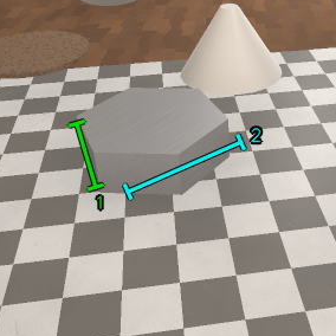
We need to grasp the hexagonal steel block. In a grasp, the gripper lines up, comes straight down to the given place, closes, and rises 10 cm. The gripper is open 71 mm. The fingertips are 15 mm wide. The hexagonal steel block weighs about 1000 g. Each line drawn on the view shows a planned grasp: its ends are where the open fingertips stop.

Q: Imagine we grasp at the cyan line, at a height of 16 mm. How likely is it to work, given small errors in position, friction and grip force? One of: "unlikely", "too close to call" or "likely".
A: unlikely
